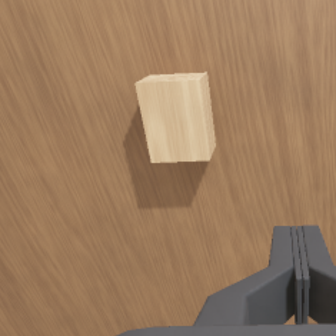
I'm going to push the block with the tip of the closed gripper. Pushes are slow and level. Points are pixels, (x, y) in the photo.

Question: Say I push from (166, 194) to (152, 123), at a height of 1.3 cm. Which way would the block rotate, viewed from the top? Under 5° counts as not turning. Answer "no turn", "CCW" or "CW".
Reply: CW

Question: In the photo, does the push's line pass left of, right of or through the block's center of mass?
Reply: Left of it

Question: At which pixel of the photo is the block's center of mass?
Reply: (179, 117)

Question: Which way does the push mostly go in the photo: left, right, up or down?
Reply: up
